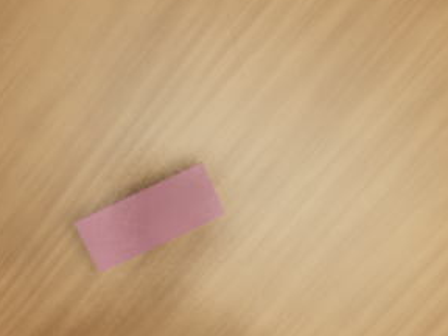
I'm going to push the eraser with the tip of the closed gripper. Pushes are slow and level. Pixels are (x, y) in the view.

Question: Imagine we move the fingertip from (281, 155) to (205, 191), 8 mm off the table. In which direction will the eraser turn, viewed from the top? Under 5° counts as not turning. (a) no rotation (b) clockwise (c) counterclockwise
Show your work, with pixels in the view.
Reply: In the view, it goes mostly left.
The center of mass is at (150, 217).
The push's line passes through the center of mass.
Pushing left, through the center of mass, slides it with almost no turn.
Answer: a
